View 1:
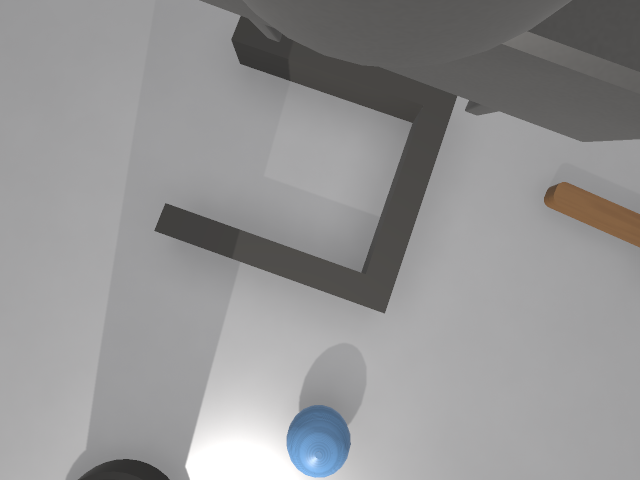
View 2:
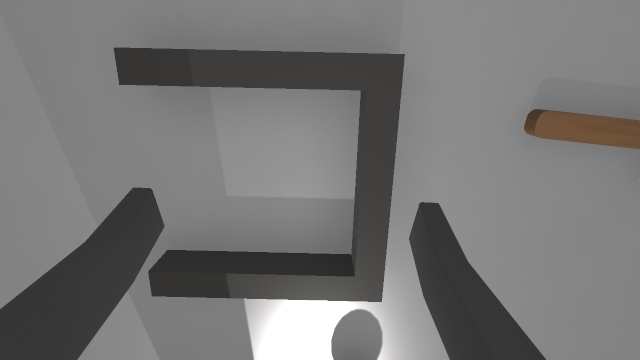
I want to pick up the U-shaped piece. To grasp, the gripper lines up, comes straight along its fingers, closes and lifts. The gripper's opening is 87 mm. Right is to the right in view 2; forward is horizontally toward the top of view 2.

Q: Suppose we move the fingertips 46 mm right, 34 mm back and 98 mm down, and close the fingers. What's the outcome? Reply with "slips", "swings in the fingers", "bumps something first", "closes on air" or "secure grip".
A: secure grip

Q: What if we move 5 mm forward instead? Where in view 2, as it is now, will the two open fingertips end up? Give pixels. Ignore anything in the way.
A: (156, 193) and (415, 207)

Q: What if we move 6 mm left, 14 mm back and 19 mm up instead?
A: (115, 276) and (405, 290)

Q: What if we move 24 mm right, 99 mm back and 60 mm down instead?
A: (270, 323) and (414, 330)

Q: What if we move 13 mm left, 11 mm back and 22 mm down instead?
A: (157, 211) and (366, 222)
